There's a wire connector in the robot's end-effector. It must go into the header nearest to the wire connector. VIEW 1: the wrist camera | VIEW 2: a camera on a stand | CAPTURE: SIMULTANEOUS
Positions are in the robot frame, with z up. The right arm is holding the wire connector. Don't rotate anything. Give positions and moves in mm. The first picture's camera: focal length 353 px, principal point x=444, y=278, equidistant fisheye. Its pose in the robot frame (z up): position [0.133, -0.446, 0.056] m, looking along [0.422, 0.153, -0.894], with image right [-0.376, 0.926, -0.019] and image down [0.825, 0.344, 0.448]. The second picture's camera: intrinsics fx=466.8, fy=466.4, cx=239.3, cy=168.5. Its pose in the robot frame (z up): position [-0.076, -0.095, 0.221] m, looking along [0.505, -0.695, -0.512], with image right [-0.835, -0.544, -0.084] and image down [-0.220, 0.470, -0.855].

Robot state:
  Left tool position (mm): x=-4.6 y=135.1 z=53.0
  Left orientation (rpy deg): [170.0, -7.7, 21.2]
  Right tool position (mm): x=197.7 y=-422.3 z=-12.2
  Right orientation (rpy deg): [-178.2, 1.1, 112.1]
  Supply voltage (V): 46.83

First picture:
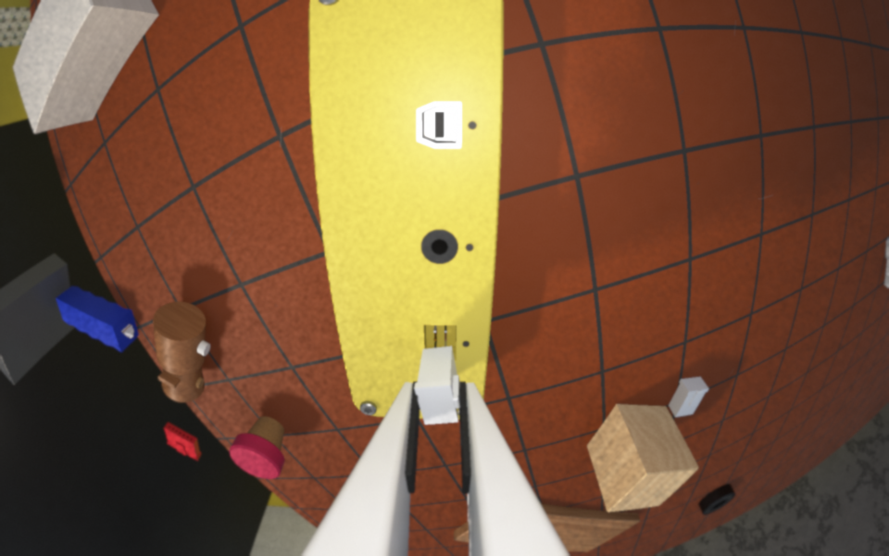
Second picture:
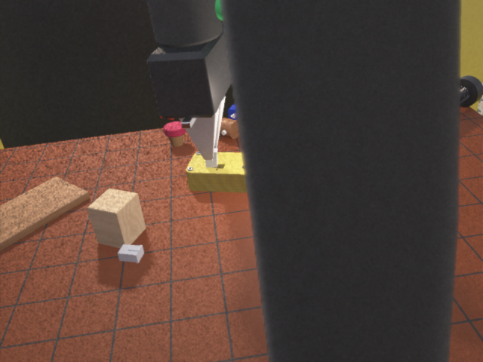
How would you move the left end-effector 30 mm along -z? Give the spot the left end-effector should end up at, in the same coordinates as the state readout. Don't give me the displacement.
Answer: x=-4.6 y=135.1 z=23.0
